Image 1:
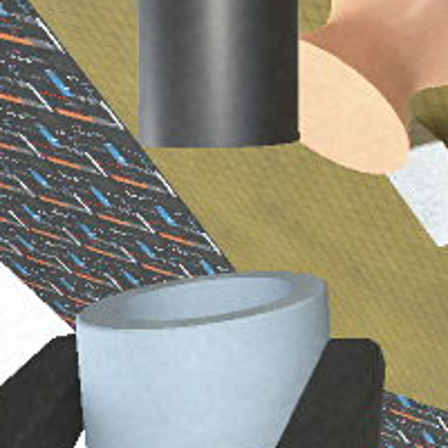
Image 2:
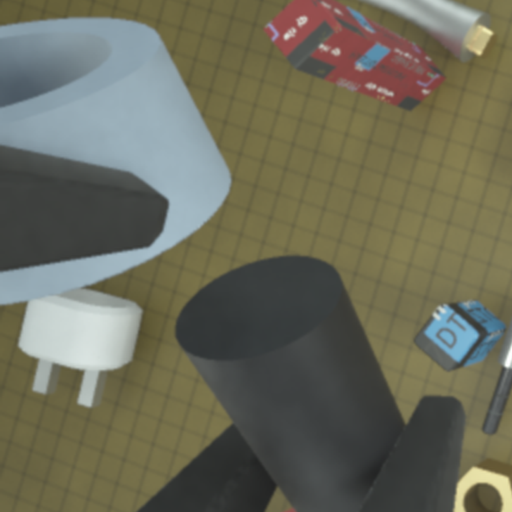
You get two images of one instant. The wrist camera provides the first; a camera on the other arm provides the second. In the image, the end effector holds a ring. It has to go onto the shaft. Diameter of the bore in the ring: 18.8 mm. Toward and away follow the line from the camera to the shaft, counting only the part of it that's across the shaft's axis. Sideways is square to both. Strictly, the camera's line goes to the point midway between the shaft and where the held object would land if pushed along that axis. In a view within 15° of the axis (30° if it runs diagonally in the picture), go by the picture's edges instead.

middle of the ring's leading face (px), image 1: (208, 296)
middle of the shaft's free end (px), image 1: (222, 141)
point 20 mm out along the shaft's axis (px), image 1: (225, 295)
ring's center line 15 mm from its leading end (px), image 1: (216, 419)
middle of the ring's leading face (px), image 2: (82, 218)
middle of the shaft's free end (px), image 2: (261, 303)
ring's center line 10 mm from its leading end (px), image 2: (20, 128)
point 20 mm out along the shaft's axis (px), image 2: (185, 166)
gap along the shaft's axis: 17.7 mm
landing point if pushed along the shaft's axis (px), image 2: (168, 339)
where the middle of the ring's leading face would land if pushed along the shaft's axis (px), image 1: (205, 148)
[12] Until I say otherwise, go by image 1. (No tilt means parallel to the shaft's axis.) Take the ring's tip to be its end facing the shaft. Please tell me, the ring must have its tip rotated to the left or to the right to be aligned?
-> To the right.
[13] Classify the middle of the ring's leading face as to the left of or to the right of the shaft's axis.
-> left
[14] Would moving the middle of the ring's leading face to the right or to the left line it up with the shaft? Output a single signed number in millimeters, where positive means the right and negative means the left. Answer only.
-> +1.8
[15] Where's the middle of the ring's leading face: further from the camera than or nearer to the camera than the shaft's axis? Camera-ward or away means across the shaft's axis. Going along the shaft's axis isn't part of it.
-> nearer
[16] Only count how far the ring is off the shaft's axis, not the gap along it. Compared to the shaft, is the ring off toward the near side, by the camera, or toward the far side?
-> Toward the near side, 9.6 mm.
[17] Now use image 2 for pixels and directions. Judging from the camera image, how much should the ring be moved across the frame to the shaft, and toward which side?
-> 9.7 mm toward the right
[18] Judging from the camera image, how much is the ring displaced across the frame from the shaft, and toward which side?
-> 9.7 mm toward the left
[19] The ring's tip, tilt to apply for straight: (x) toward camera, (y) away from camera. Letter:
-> y
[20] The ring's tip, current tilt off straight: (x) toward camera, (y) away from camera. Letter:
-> x
